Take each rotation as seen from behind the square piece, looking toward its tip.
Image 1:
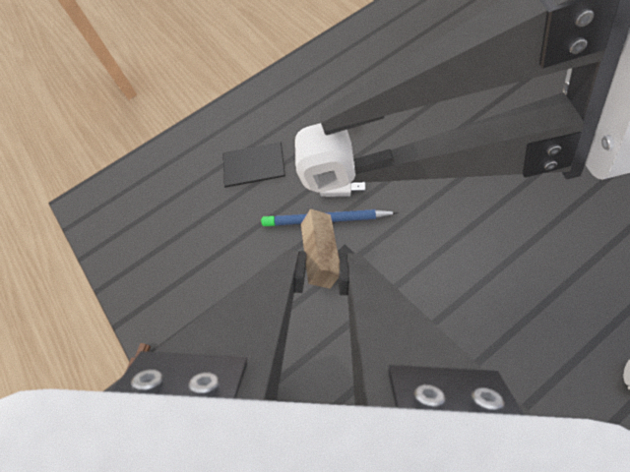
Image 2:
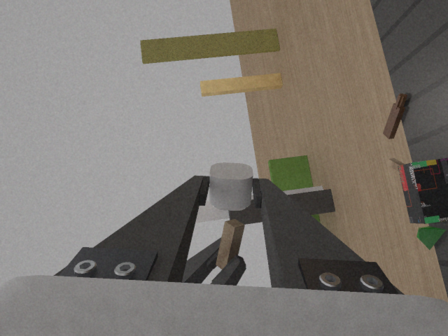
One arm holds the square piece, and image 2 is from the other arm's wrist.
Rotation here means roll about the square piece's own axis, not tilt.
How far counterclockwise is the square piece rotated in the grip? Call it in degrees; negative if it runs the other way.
-25
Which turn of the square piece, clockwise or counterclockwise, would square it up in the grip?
Counterclockwise
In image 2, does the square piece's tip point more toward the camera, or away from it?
Toward
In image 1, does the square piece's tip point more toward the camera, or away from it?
Away
